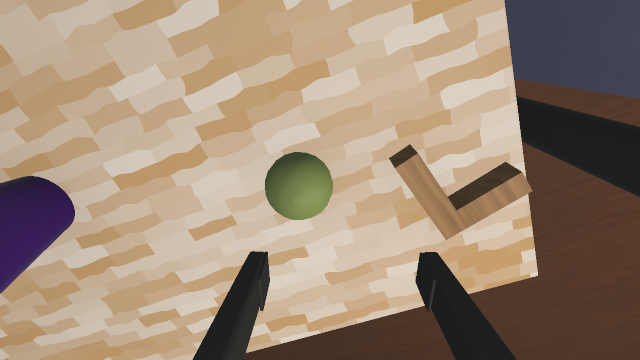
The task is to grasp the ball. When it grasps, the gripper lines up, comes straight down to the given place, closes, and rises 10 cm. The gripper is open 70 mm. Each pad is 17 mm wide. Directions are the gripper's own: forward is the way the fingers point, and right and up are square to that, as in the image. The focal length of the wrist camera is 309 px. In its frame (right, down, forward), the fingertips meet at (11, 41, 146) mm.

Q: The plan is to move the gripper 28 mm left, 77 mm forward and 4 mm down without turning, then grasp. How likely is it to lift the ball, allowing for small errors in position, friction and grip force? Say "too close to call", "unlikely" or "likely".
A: likely

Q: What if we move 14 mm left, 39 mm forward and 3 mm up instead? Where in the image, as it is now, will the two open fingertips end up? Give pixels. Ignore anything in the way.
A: (254, 218) and (374, 219)

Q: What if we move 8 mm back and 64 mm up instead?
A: (254, 139) and (445, 139)

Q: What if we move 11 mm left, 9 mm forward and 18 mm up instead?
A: (247, 223) and (393, 223)

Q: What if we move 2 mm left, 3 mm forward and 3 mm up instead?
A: (265, 256) and (412, 256)
